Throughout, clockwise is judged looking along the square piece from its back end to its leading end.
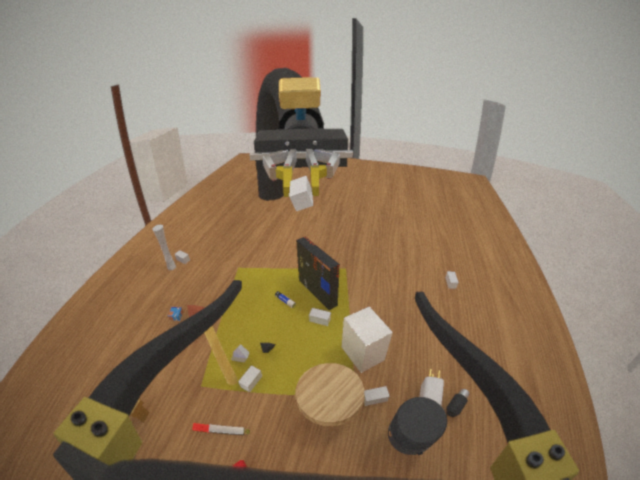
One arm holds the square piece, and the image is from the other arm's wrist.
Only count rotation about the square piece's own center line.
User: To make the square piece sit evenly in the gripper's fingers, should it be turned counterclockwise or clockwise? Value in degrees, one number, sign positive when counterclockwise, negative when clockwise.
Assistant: 20
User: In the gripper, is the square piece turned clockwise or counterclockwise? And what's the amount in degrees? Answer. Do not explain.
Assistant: clockwise, 20 degrees
